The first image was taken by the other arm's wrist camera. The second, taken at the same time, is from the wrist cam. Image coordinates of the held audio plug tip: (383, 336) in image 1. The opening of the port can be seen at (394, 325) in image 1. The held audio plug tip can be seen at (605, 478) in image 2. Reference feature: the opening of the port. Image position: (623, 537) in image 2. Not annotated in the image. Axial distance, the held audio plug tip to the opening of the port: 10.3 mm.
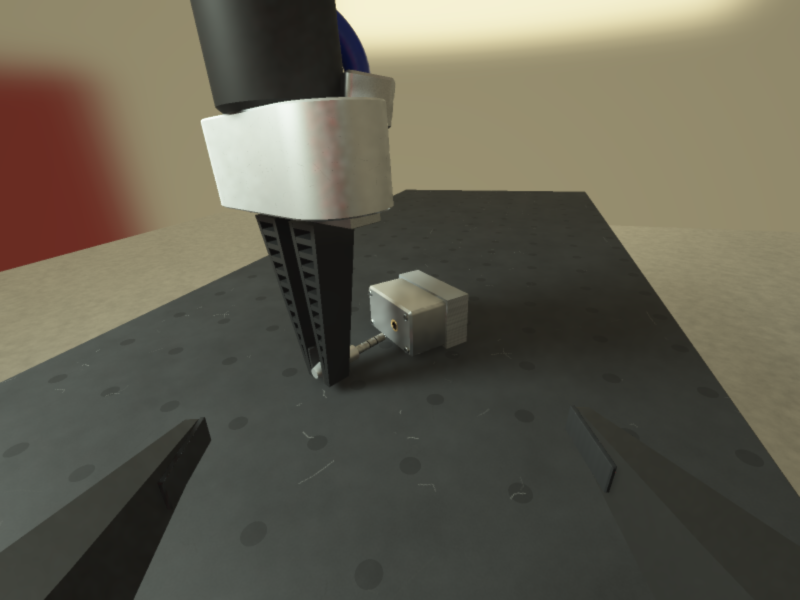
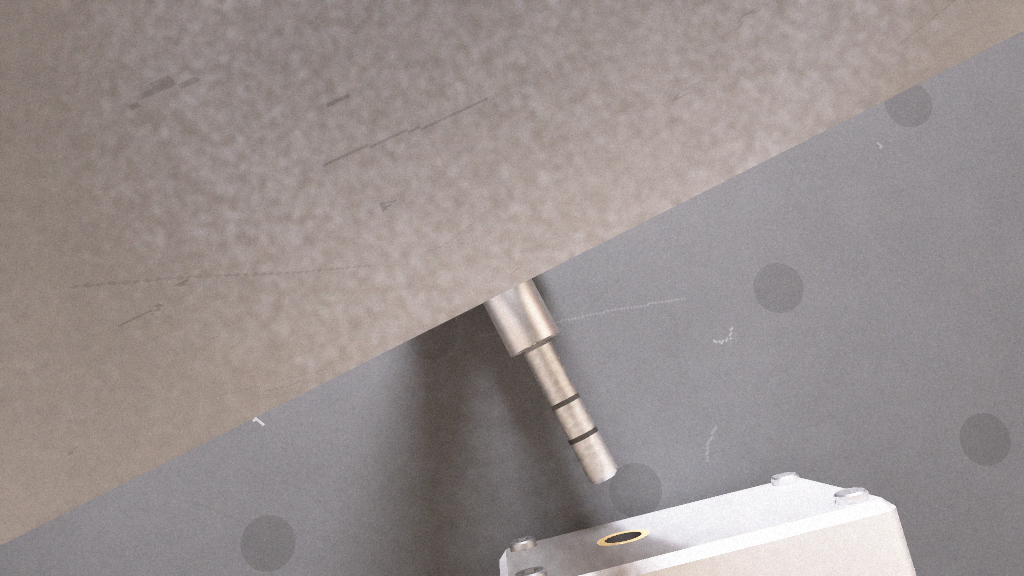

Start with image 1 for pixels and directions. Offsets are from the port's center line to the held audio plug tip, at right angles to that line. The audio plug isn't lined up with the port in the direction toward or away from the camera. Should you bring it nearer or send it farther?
Nearer
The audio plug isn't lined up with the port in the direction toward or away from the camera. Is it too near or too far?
Too far
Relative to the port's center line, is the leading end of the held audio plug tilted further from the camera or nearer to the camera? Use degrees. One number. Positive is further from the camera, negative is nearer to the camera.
11.8
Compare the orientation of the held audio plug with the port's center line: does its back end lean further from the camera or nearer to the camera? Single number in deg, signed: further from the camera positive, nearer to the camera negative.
-11.8
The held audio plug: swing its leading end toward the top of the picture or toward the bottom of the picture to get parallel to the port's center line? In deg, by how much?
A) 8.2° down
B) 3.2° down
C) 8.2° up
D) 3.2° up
A
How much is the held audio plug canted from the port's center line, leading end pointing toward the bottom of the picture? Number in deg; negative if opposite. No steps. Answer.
-8.2
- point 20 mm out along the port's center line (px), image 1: (372, 332)
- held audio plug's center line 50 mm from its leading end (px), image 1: (332, 363)
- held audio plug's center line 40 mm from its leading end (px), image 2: (512, 301)
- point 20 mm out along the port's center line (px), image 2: (597, 431)
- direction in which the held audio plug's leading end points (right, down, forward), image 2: [0.46, 0.88, -0.14]
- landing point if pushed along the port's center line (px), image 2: (618, 531)
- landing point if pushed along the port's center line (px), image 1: (394, 332)
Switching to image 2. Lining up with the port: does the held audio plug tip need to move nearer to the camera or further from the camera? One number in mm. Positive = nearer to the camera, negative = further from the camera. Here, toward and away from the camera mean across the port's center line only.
6.5
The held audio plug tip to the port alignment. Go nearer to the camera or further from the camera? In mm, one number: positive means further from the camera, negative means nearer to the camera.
-6.5
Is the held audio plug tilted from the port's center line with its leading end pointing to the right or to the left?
right
